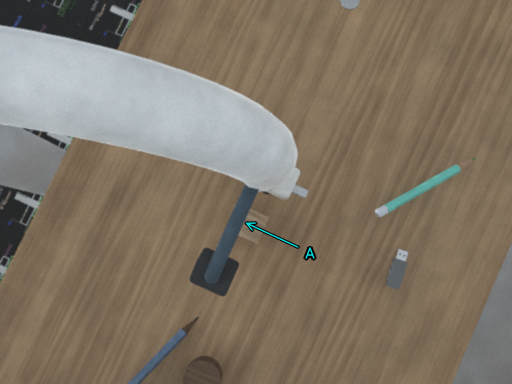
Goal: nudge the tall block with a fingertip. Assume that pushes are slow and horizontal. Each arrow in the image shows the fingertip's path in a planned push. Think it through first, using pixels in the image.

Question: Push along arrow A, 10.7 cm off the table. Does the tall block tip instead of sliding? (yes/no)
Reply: Center of mass: (248, 225)
Path: (297, 247) to (246, 223)
The push is 10.7 cm up, and the edge of the base is 1.7 cm past the center of mass.
Tipping takes table friction over about 0.2, and most tables have more.
Answer: yes
